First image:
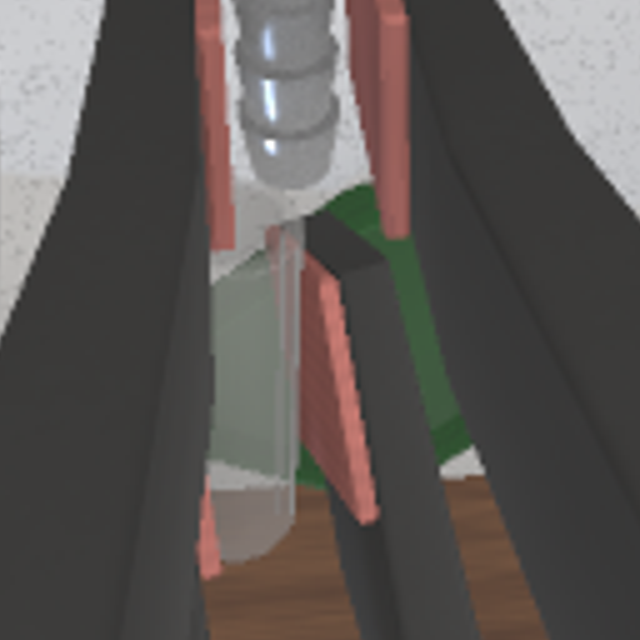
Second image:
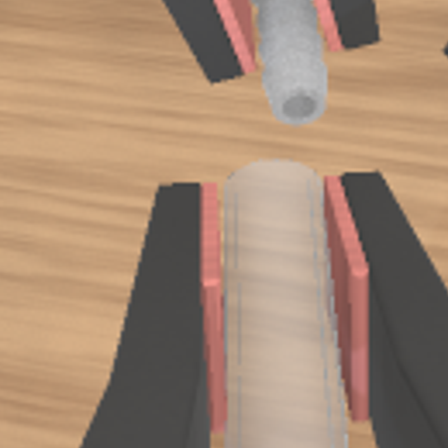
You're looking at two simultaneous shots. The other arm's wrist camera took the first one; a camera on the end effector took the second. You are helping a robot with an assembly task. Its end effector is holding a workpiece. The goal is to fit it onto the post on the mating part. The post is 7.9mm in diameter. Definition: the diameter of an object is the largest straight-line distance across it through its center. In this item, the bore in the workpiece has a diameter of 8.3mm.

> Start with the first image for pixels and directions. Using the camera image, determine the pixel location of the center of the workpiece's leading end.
(234, 222)
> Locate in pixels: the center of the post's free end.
(291, 162)
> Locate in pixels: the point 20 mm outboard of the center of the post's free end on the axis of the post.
(300, 369)
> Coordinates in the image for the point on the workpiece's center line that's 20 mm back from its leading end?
(234, 406)
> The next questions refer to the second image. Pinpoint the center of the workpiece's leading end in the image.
(273, 187)
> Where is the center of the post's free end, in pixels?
(299, 107)
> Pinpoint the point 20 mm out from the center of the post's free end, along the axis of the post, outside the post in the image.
(319, 257)
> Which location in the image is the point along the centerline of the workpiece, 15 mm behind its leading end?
(279, 314)
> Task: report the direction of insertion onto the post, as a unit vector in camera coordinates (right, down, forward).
[-0.07, -0.67, 0.74]
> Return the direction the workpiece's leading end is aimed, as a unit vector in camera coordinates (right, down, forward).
[-0.04, -0.71, 0.70]
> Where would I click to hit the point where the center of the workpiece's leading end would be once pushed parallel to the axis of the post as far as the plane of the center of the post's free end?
(267, 133)
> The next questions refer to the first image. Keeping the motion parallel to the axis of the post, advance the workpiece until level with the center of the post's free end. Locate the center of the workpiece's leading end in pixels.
(229, 140)
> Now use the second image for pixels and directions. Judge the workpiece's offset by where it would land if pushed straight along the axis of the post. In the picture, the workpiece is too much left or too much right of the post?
Too much left
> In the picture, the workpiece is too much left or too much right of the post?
Too much left
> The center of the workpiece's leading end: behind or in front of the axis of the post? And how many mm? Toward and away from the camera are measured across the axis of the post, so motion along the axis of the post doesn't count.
4 mm behind
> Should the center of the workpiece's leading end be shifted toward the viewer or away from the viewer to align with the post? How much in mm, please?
4 mm toward
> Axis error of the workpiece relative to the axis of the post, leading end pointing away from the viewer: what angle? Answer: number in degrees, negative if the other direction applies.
-3
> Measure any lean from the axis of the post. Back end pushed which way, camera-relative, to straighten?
Toward the camera.
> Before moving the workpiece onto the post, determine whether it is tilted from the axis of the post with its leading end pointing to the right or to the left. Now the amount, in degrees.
2° right
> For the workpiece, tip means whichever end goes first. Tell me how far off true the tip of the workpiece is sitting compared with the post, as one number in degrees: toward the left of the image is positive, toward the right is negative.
-2°
